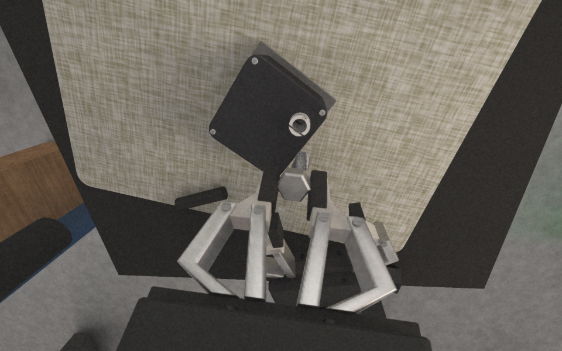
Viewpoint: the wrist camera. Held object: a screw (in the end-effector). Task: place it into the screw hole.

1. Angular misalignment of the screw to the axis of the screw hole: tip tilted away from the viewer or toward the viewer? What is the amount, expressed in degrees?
away, 1°
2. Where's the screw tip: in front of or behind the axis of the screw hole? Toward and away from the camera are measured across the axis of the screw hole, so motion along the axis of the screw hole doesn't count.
behind
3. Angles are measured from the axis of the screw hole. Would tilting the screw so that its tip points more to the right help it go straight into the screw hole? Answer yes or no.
no
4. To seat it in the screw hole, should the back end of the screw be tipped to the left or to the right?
right
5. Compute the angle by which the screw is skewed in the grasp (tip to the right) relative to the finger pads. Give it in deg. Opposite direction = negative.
+6
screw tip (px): [303, 157]
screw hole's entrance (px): [299, 126]
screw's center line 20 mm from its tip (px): [299, 168]
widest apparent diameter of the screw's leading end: 14 px
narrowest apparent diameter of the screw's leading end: 13 px
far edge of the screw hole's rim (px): [298, 133]
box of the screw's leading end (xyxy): [296, 150, 310, 164]
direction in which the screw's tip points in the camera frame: [0.20, -0.41, 0.89]
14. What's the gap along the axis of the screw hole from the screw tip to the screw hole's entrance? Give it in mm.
Hard to tell when looking along the axis: about 10 to 29 mm. A side view would settle it.
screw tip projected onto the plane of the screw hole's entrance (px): [303, 146]
